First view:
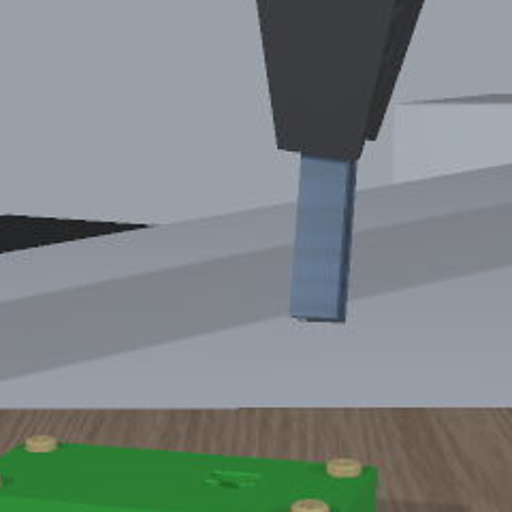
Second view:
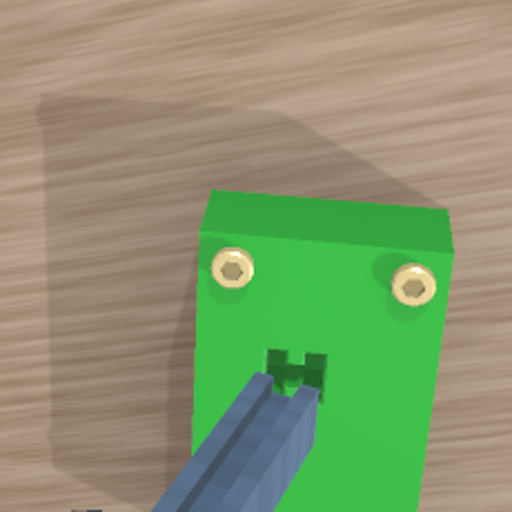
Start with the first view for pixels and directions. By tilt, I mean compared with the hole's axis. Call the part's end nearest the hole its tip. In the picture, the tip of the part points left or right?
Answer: left
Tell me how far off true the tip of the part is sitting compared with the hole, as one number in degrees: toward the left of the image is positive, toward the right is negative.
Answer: 4°
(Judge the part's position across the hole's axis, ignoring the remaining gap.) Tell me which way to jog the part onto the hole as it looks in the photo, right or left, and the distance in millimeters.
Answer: Left, 16 millimeters
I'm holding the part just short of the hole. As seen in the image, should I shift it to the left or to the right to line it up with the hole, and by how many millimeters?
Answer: To the left, 16 mm
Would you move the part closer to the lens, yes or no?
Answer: No
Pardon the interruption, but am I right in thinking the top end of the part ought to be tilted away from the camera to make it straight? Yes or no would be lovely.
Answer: No
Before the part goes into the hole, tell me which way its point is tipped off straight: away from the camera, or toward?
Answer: Toward
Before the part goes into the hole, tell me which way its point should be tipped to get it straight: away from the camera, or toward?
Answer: Away
